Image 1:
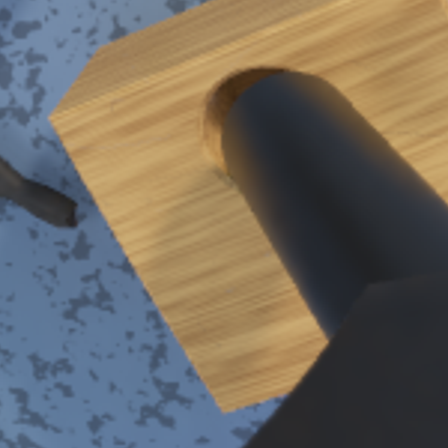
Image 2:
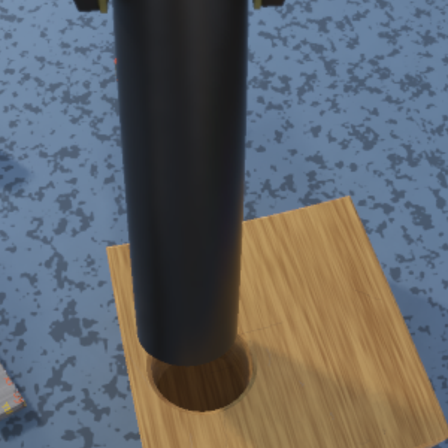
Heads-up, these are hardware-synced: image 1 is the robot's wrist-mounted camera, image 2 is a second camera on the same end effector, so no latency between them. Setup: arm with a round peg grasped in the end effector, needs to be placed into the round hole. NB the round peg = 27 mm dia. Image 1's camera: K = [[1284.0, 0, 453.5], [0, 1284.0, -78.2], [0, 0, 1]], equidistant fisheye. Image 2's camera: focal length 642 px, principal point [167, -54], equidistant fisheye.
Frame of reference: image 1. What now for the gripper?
Swing the round peg's rear end 18° left and 11° to the far side, pivoting on its leading end. Shift the round peg 3 mm left and 6 mm to the far side. Then slide it straight in.
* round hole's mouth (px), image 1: [270, 134]
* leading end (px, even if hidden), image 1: [286, 134]
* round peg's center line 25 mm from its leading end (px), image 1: [320, 179]
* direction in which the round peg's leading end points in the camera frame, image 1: [-0.36, -0.17, 0.92]
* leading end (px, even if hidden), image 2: [187, 333]
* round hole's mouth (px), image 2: [202, 364]
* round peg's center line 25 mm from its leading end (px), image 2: [186, 269]
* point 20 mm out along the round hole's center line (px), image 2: [203, 343]
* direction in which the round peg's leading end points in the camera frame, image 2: [0.03, 0.97, 0.26]
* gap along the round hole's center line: 11 mm
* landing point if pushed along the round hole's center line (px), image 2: [187, 345]
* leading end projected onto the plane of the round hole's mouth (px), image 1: [293, 111]

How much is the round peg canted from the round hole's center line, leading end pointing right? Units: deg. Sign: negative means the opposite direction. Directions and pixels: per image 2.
1
